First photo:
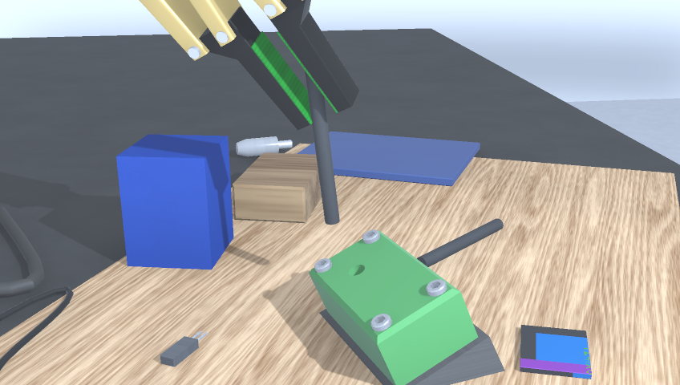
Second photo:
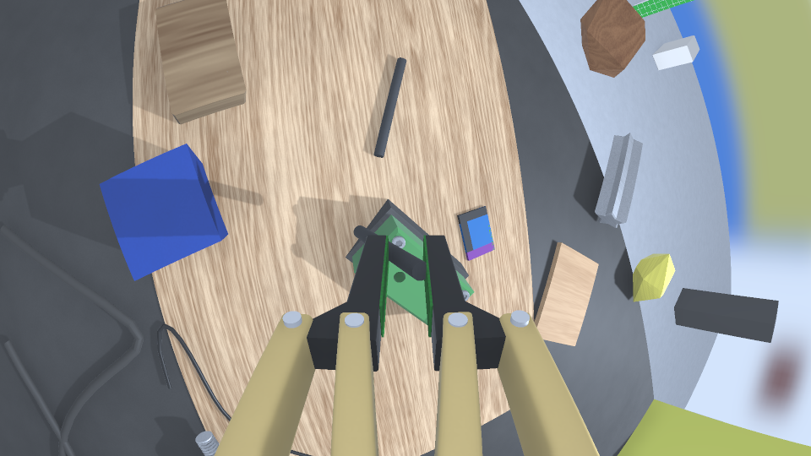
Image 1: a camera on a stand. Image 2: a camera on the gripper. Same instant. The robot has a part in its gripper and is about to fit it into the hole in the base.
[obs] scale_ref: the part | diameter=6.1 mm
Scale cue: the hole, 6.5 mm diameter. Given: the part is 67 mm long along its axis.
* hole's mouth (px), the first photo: (356, 270)
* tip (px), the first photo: (332, 221)
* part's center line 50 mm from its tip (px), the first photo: (317, 105)
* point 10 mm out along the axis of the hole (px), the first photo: (347, 248)
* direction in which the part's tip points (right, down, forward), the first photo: [0.11, 0.91, 0.41]
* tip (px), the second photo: (359, 231)
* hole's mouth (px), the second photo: (399, 277)
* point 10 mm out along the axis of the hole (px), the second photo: (403, 286)
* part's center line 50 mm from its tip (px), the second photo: (400, 257)
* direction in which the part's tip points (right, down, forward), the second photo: [-0.40, -0.17, 0.90]
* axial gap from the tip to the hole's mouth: 5 mm
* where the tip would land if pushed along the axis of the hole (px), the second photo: (359, 228)
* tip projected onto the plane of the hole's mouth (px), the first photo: (336, 230)

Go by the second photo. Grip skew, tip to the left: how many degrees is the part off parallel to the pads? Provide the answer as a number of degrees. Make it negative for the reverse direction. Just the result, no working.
24

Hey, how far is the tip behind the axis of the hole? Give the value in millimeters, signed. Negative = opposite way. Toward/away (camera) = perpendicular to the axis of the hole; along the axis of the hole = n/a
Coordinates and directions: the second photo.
-33

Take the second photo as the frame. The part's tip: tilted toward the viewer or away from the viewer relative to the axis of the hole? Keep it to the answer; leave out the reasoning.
away

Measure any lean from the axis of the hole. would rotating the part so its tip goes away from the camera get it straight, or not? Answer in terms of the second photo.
no

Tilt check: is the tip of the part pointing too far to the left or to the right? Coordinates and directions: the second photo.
left

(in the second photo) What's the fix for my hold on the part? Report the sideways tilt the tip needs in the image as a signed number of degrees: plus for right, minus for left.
14°

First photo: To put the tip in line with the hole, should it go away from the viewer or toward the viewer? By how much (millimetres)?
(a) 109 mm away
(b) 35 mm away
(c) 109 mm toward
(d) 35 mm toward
d

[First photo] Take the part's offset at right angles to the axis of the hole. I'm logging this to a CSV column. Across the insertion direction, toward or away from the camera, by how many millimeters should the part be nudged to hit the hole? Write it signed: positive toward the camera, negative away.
35
